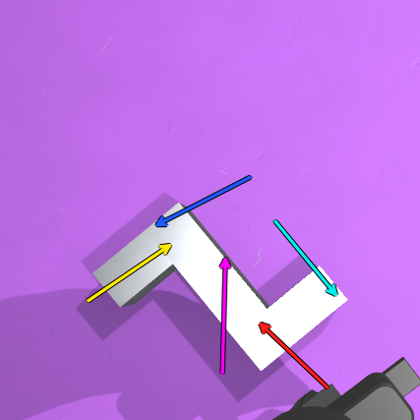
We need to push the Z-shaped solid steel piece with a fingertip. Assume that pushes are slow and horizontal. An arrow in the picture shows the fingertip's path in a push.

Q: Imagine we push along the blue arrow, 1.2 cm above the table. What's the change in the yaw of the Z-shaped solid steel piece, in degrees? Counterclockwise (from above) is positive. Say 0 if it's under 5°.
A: 20
